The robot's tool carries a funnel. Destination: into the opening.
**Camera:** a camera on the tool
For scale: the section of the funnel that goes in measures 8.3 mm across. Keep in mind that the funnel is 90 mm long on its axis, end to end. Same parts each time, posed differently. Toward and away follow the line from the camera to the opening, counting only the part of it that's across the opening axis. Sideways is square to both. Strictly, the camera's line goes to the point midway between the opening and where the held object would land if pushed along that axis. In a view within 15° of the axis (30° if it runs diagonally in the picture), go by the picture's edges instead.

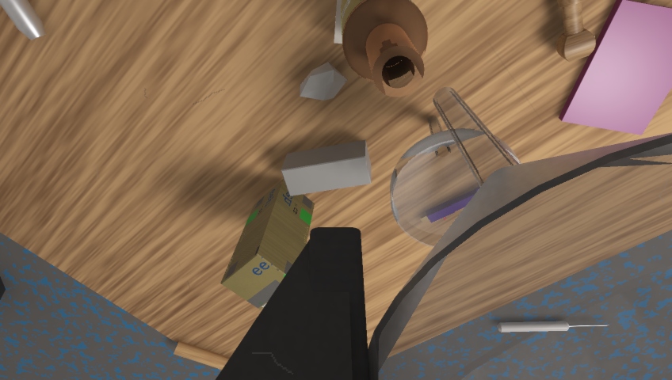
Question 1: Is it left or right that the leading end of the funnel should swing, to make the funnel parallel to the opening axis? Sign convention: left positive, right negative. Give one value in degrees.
-1
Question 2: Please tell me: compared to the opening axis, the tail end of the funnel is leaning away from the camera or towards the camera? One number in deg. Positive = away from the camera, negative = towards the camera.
2
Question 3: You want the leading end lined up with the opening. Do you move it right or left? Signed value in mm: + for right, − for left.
-8
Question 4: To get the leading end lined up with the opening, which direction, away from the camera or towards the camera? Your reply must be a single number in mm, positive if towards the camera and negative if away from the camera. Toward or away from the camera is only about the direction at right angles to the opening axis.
10
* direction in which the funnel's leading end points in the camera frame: [-0.04, -0.56, 0.82]
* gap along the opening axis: 11 mm

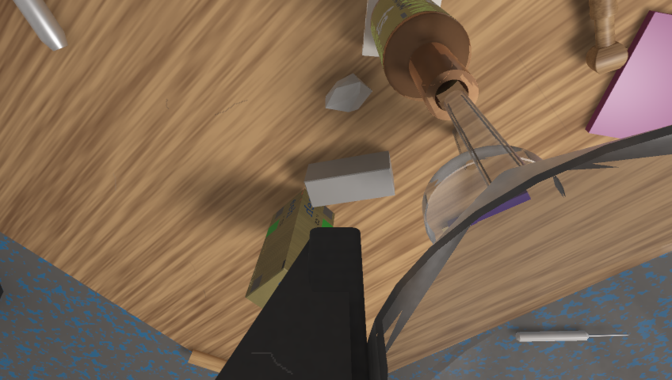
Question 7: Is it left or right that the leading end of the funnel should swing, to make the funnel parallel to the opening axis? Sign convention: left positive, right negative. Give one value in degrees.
0
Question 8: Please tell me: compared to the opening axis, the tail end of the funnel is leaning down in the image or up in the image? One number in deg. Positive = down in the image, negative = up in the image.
0
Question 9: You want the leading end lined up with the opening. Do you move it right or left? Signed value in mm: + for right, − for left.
0
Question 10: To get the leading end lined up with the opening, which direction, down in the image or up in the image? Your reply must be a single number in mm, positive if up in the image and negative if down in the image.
0
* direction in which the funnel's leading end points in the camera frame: [0.00, -0.55, 0.83]
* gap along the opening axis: 5 mm

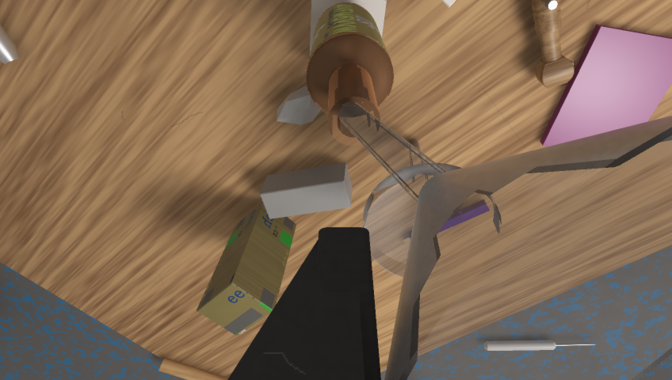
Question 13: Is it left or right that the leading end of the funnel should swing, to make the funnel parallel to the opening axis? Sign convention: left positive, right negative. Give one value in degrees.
-20
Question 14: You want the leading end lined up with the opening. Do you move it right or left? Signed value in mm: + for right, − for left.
1
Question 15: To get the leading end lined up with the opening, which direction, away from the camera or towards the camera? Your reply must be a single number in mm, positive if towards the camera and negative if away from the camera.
-4
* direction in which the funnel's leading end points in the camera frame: [-0.35, -0.49, 0.80]
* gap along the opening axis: 4 mm

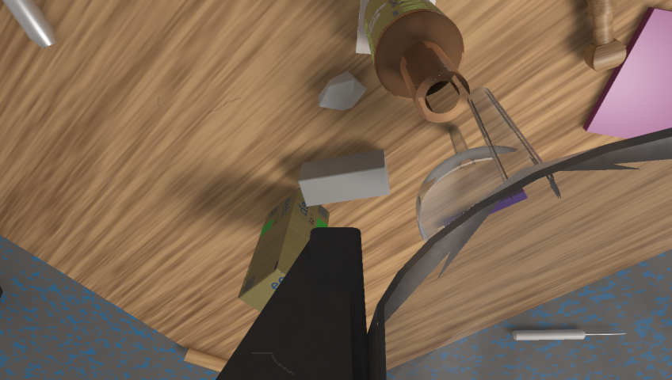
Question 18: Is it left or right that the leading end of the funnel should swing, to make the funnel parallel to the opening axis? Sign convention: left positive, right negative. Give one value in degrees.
4
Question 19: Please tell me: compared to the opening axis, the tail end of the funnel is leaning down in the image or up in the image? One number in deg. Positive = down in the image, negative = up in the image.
0
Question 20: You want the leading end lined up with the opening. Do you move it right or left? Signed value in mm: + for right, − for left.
-10
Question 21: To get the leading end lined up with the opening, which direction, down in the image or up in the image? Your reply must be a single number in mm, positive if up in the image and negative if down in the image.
0
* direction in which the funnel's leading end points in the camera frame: [0.07, -0.56, 0.82]
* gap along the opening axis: 1 mm

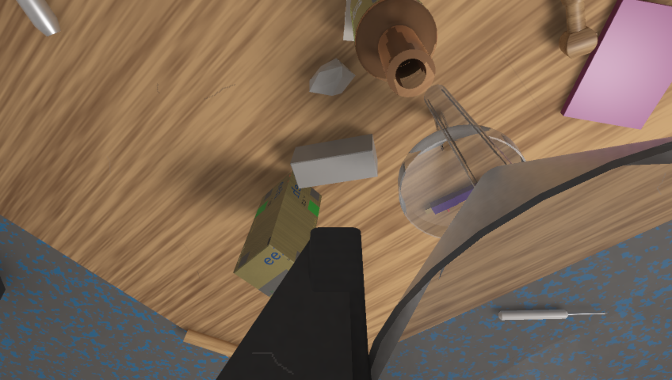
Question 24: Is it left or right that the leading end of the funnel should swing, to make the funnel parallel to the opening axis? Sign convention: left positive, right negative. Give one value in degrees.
-3
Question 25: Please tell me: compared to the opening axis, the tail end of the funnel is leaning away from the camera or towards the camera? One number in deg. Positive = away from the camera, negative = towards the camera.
2
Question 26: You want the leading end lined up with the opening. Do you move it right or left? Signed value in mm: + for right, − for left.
-3
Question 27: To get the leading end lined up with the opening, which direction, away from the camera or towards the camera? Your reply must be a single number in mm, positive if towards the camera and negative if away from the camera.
2
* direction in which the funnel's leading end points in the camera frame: [-0.07, -0.57, 0.82]
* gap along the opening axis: 18 mm

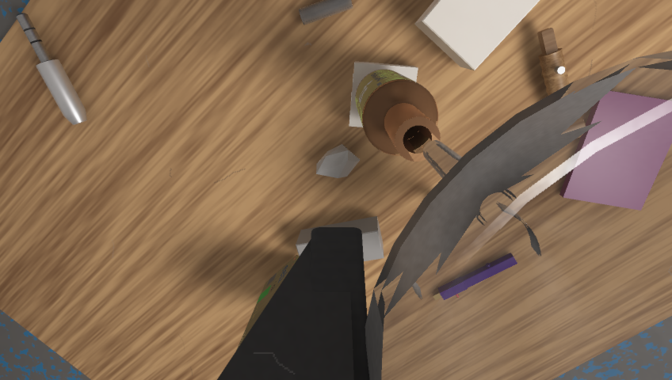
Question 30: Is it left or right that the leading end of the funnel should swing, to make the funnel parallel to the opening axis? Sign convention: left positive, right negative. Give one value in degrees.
-3
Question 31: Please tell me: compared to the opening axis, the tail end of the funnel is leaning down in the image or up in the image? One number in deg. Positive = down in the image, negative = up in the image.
0
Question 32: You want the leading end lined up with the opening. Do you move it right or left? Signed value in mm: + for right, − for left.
-2
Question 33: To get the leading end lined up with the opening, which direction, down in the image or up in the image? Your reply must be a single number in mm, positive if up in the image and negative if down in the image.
0
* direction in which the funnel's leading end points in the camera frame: [-0.05, -0.35, 0.94]
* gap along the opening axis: 16 mm

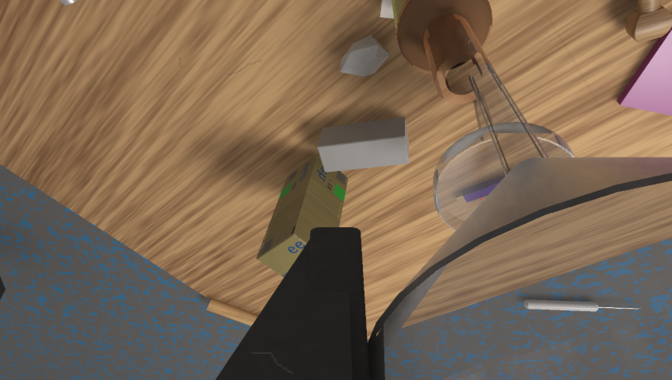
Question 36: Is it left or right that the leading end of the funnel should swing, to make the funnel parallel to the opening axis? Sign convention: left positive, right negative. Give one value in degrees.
0
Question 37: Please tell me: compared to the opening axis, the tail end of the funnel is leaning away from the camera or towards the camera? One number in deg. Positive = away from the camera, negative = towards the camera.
0
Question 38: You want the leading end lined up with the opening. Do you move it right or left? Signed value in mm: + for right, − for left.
-4
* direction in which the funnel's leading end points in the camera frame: [0.06, -0.65, 0.76]
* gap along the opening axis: 1 mm

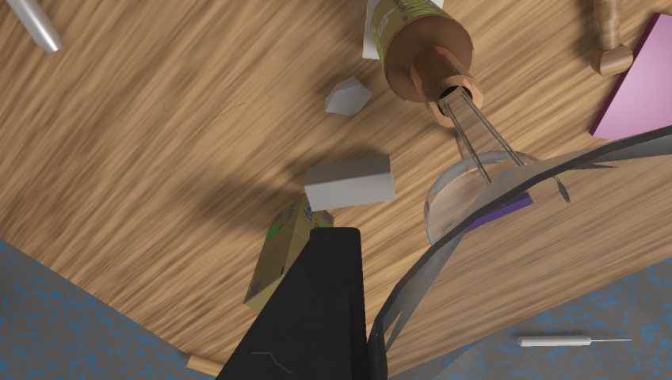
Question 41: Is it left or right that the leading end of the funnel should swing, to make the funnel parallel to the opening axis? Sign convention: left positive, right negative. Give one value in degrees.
0
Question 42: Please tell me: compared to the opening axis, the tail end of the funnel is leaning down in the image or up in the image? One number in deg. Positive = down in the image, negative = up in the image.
0
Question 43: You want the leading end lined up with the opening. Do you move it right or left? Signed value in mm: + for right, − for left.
0
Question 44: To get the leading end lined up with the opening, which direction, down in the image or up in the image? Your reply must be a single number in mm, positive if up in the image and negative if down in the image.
0
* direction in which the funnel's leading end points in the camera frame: [0.00, -0.55, 0.83]
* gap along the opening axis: 0 mm
